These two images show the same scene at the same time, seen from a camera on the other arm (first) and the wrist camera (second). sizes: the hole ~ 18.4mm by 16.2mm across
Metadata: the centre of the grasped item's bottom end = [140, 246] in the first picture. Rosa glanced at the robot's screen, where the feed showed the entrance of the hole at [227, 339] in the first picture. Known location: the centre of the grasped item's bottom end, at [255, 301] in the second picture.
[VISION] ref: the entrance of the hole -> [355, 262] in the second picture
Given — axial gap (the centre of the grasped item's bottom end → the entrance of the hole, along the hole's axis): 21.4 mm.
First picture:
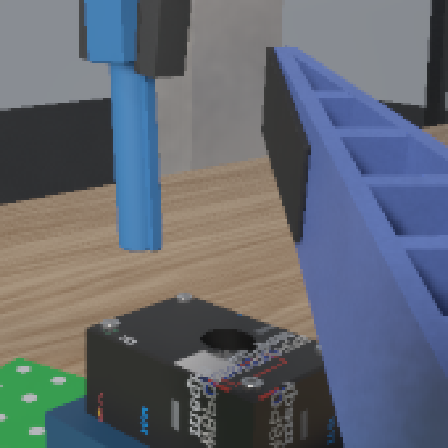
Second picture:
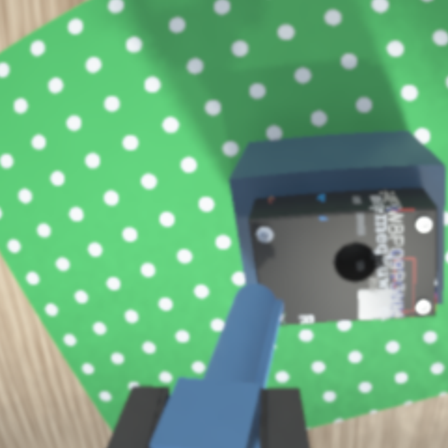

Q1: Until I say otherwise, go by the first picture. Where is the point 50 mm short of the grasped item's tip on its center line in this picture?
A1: [133, 90]

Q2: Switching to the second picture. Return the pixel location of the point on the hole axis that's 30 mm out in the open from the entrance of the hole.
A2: [362, 298]

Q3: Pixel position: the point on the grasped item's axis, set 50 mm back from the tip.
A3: [228, 389]

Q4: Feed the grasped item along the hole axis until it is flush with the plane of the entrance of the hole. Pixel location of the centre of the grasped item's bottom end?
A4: [260, 276]

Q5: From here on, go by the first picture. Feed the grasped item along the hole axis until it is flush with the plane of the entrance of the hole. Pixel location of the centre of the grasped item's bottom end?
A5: [140, 309]

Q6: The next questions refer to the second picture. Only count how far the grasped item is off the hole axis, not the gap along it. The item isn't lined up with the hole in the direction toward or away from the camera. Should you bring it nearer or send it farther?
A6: Nearer

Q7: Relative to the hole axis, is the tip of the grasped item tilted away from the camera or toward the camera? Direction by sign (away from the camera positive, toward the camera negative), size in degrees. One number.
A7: 0

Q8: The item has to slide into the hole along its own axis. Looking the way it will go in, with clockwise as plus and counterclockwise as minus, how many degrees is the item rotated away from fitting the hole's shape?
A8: +8°

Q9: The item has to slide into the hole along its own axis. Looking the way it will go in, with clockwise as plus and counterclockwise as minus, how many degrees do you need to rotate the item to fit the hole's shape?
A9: -8°

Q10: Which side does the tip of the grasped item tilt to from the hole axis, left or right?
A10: right

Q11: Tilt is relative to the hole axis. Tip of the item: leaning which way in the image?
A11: Right
